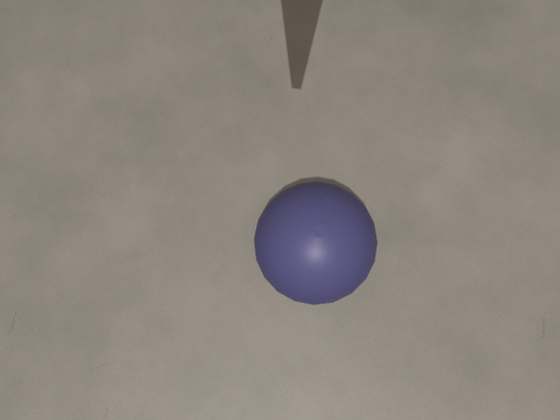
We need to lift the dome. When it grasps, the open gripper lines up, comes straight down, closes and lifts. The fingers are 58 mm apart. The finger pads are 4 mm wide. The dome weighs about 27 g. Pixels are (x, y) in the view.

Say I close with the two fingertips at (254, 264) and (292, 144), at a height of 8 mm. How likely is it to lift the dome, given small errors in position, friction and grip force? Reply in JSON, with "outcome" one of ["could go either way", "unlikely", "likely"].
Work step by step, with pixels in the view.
Way in: clear.
The fingers overlap it by 11 mm from their tips.
They only catch its edge, so the first finger pushes it aside.
Answer: {"outcome": "unlikely"}
